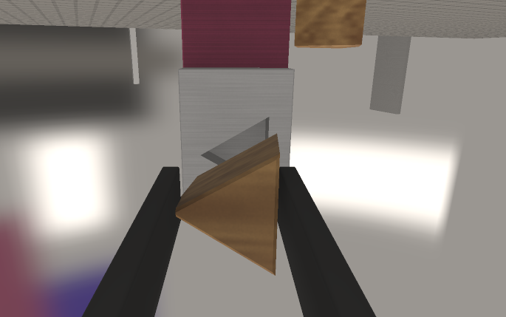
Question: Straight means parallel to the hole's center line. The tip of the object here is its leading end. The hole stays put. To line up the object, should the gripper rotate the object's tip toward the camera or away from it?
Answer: Rotate the tip 6° toward the camera.
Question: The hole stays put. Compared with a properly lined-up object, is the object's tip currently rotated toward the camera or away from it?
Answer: The tip is rotated 6° away from the camera.
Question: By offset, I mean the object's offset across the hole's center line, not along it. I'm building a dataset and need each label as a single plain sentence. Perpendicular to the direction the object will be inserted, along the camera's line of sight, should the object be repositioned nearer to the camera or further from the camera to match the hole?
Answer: It should be repositioned nearer to the camera.
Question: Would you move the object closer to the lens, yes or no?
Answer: Yes
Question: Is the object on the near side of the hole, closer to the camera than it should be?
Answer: No
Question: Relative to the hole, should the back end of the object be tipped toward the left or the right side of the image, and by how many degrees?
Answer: Toward the right side, 6 degrees
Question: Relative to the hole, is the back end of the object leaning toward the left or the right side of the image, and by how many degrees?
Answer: Toward the left side, 6 degrees
